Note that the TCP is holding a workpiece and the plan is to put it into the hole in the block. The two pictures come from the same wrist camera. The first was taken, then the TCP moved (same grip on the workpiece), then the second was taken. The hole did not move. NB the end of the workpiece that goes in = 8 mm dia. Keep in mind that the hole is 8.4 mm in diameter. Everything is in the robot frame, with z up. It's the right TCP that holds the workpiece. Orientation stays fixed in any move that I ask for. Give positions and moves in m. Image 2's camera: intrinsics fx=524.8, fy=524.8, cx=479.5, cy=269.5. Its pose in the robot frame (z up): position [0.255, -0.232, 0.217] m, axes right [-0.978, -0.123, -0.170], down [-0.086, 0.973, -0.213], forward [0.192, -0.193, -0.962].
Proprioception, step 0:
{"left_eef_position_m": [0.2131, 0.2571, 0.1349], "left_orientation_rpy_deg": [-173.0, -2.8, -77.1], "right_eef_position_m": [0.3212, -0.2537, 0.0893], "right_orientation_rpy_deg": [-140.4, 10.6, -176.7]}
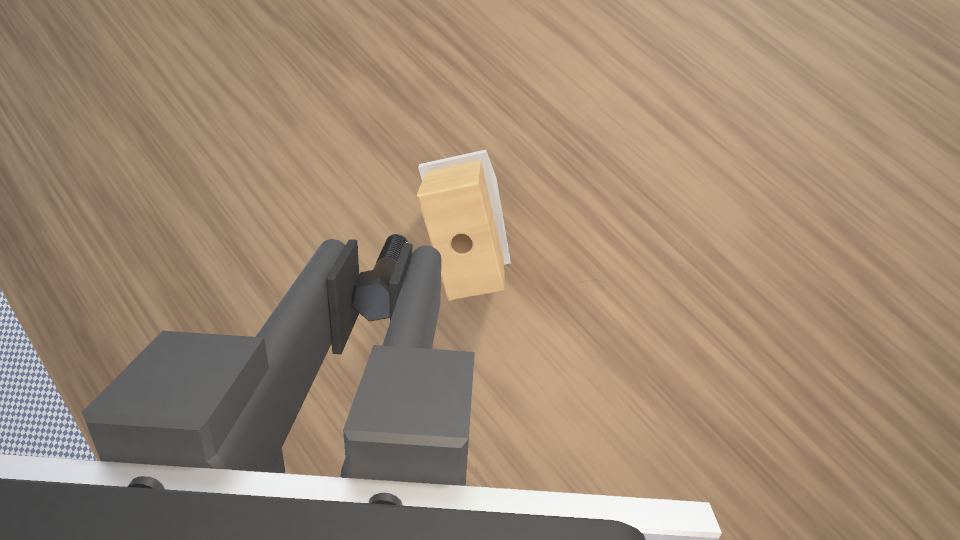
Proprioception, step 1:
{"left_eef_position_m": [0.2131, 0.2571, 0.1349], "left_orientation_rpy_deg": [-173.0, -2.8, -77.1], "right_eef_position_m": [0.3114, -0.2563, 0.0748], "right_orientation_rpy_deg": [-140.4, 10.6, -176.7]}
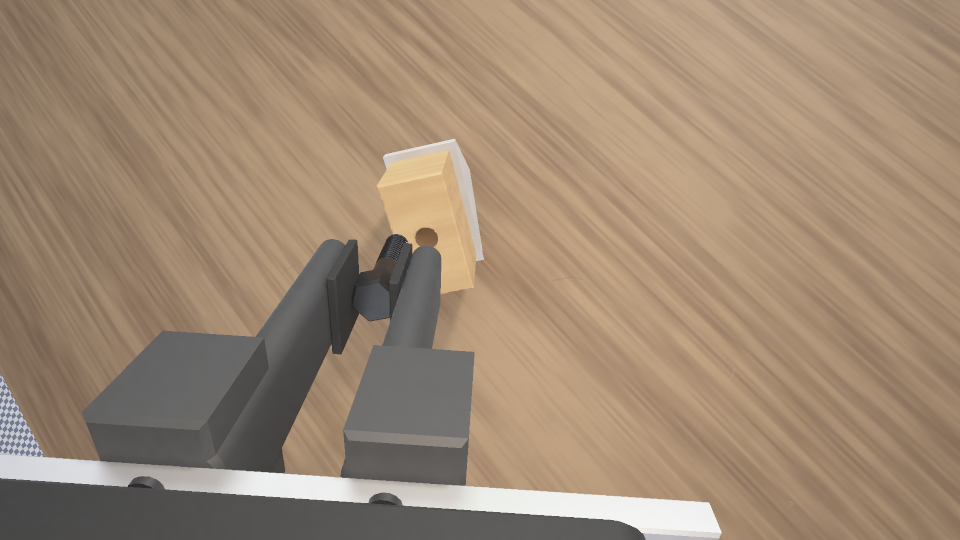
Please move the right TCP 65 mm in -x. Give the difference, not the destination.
[-0.0650, 0.0000, 0.0000]

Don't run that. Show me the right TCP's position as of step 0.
[0.3212, -0.2537, 0.0893]
